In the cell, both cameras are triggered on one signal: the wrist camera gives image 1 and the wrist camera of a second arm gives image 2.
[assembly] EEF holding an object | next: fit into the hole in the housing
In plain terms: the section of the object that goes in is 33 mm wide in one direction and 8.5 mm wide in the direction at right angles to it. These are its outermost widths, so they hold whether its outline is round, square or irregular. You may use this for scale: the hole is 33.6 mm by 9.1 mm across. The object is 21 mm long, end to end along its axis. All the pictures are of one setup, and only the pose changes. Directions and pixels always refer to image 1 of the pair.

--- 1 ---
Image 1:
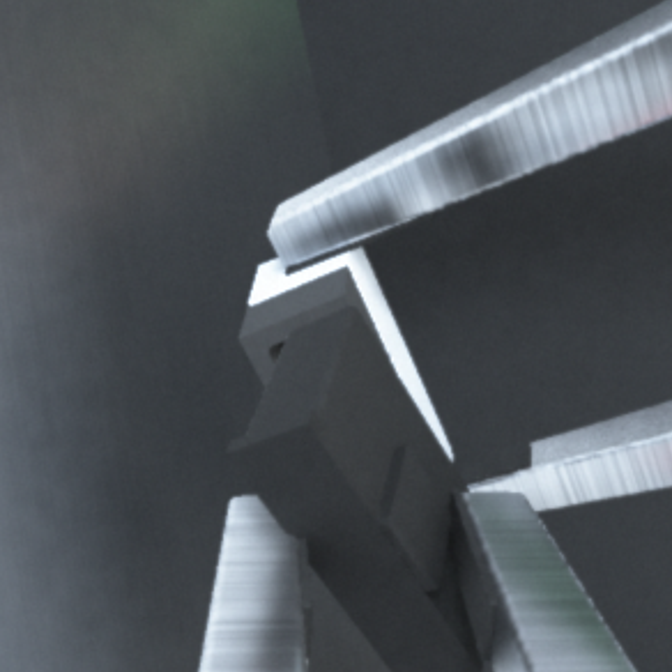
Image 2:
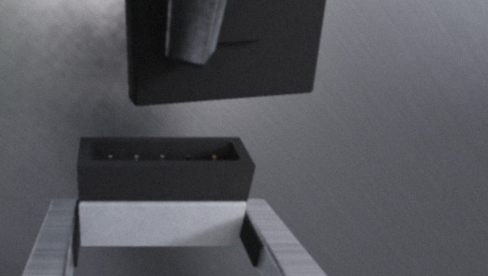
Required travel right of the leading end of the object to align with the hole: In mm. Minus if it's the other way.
-4.9

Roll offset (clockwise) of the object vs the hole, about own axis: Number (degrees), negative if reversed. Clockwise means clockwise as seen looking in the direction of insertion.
-6
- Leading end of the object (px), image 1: (395, 436)

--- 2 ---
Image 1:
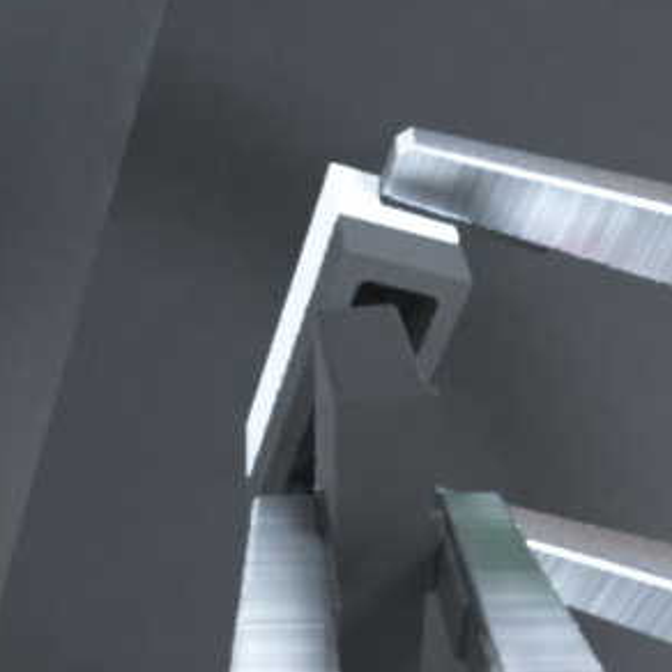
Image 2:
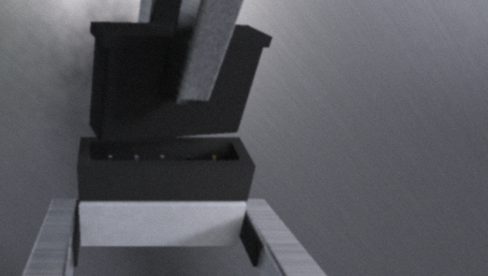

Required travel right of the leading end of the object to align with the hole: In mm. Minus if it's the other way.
0.0

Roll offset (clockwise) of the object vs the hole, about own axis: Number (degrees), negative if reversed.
-18
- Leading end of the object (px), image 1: (353, 444)

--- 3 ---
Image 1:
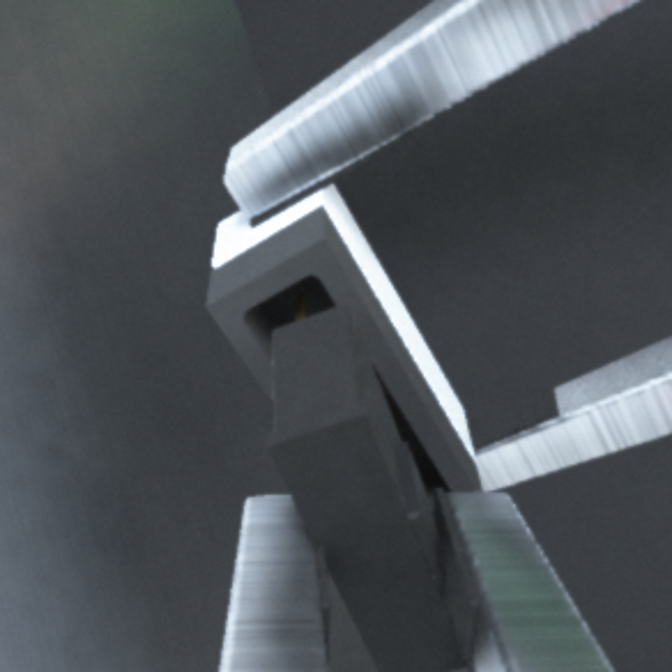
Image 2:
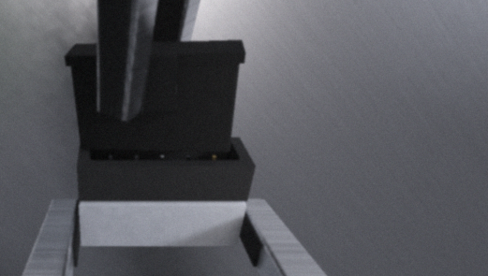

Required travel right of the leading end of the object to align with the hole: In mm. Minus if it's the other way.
-0.2

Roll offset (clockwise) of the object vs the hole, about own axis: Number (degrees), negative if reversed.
10
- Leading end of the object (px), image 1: (359, 439)
